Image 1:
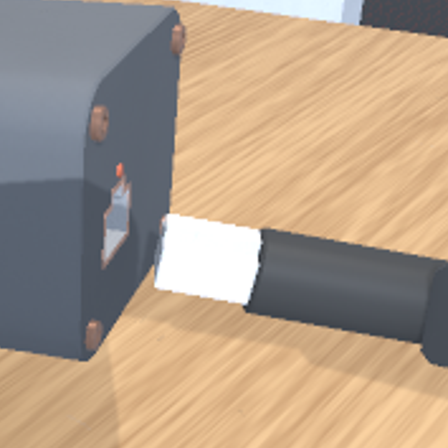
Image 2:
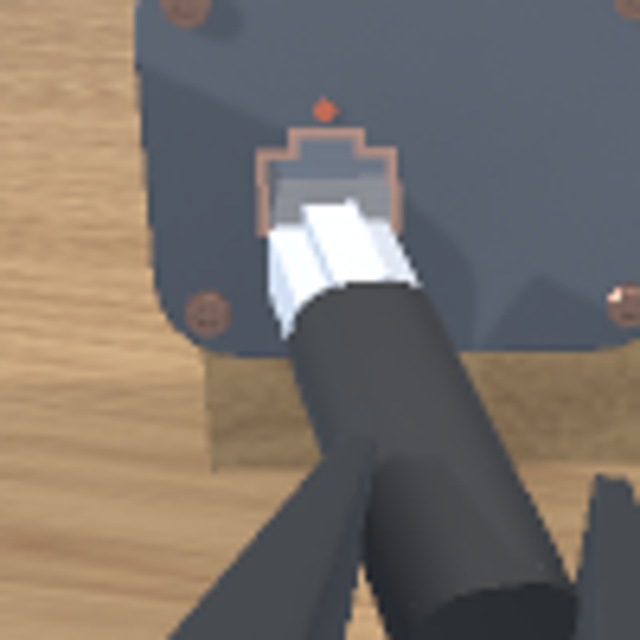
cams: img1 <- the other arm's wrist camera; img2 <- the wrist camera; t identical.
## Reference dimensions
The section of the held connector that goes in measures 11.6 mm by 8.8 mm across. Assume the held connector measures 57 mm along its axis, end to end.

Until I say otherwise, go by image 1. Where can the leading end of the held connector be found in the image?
[158, 252]
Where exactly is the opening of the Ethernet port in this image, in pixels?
[116, 224]
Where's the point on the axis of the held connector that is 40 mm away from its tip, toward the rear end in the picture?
[406, 297]
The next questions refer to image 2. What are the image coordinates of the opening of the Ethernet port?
[328, 192]
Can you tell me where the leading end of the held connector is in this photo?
[326, 252]
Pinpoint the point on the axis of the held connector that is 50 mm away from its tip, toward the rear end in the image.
[469, 585]
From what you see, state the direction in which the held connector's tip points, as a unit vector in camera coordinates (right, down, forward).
[-0.28, -0.50, 0.82]
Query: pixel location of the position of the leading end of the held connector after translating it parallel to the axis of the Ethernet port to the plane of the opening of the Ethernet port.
[330, 227]
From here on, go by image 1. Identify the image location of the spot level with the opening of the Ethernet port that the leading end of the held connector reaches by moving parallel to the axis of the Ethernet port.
[115, 247]
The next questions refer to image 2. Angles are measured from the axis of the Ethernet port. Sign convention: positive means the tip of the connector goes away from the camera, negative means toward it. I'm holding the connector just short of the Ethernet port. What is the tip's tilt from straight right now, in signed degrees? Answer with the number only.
-7
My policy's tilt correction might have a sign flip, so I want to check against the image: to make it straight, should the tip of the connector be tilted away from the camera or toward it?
The tip should be tilted away from the camera.
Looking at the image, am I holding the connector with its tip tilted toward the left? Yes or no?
Yes
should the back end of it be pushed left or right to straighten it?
left
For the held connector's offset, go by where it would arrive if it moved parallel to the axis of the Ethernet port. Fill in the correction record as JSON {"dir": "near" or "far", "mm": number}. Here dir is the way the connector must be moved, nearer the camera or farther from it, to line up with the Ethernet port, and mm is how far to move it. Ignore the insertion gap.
{"dir": "near", "mm": 3.7}
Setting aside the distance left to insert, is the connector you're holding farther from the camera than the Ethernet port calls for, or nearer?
Farther
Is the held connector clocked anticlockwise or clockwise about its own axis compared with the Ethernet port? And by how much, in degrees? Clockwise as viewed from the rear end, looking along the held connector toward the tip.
clockwise, 3 deg
